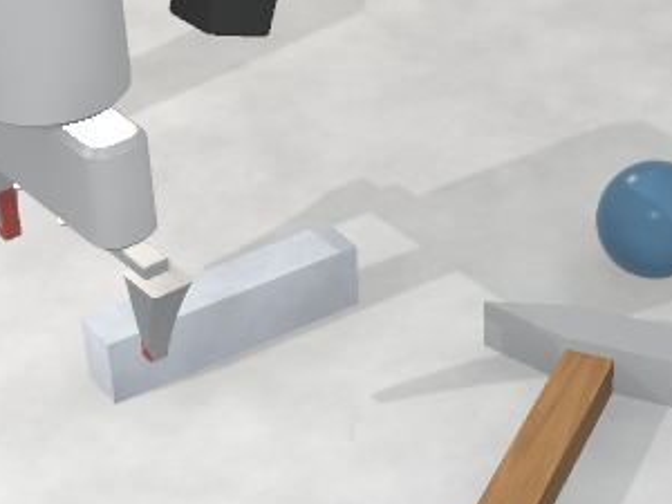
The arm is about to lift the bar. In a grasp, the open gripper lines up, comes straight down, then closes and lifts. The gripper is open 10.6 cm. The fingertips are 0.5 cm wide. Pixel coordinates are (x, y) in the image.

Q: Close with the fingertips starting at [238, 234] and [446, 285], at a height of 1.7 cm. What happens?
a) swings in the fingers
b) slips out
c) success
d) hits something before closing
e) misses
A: b
